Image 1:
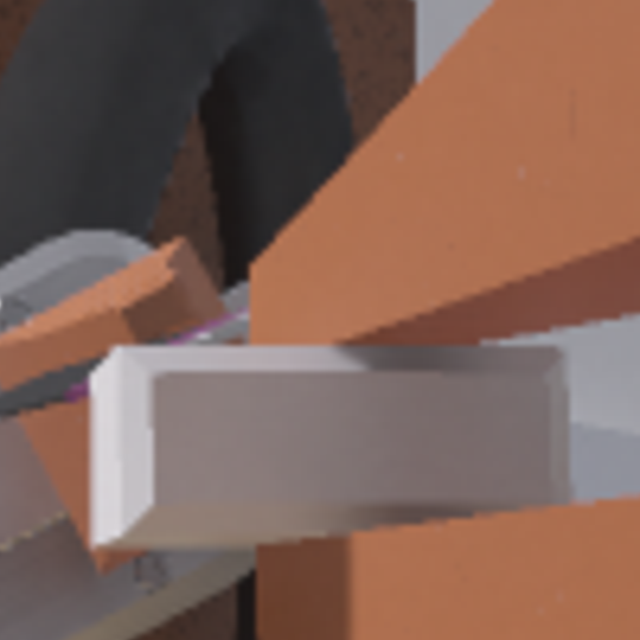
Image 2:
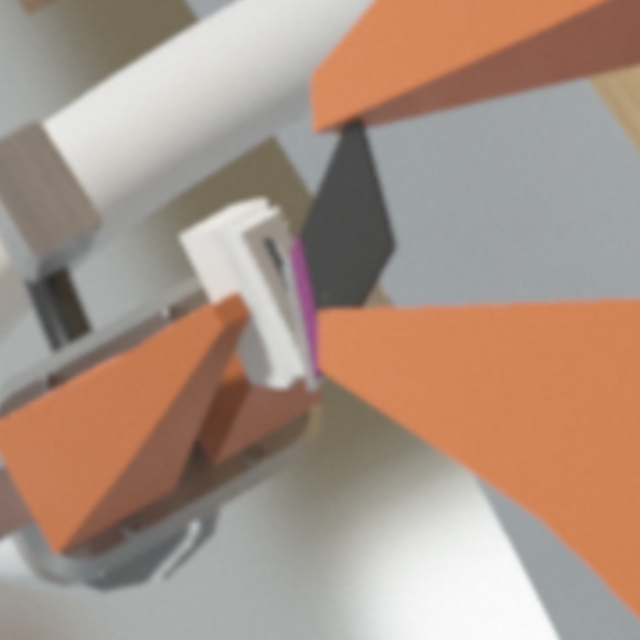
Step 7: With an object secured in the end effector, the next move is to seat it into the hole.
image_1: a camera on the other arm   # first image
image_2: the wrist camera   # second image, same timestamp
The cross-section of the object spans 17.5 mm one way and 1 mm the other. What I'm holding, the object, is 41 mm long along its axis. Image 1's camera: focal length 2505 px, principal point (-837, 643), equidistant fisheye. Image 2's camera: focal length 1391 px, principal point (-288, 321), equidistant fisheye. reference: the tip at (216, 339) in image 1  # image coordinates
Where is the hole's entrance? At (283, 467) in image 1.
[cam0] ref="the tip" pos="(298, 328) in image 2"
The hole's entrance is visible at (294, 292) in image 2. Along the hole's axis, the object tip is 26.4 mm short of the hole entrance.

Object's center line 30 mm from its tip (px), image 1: (28, 393)
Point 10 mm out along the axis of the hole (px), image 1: (258, 478)
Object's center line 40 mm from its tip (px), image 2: (373, 176)
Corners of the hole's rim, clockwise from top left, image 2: (263, 240), (272, 235), (323, 343), (315, 348)
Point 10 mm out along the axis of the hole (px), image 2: (320, 290)
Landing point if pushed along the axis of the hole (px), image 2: (230, 327)
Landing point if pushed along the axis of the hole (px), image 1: (273, 290)
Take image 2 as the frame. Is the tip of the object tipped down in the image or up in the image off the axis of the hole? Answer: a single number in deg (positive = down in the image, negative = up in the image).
24
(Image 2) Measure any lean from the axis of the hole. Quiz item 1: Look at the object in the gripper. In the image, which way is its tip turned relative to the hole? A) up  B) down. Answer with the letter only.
B
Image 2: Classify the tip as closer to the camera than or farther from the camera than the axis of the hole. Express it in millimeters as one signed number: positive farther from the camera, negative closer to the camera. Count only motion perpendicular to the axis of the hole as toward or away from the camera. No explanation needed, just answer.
-11
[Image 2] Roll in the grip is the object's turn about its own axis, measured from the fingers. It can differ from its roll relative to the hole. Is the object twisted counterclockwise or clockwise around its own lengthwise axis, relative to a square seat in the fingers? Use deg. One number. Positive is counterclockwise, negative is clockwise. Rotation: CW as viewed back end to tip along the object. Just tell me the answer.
6
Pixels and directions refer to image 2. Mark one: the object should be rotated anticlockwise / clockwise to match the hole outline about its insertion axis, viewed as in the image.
anticlockwise
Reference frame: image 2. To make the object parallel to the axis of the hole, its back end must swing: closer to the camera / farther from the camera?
Farther
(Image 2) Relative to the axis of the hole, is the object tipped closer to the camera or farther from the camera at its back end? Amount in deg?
Closer, 9°
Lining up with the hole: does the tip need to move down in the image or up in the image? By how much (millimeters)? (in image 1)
Down, 12 mm
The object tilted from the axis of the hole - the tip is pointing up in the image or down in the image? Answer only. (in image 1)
Up
